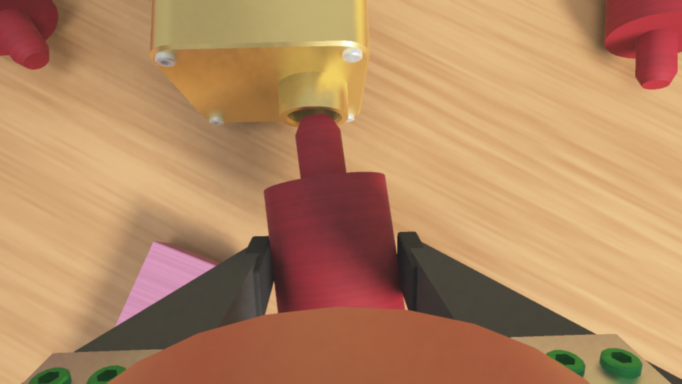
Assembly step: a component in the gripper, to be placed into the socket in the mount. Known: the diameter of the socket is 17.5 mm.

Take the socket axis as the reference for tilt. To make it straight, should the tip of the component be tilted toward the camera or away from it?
The tip should be tilted 2.0° away from the camera.
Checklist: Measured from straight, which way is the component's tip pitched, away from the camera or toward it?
The tip is pitched 2.0° toward the camera.
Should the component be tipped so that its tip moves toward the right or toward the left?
Its tip should move toward the right.
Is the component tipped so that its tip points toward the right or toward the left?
Its tip points toward the left.
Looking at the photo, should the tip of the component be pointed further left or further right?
It should be pointed further right.
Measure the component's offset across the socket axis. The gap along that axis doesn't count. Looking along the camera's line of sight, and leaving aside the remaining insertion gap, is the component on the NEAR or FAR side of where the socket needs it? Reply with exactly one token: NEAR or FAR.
NEAR
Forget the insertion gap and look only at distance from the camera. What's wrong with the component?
Too close to the camera.
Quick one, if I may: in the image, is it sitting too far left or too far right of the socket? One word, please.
right
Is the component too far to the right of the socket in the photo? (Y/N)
Y
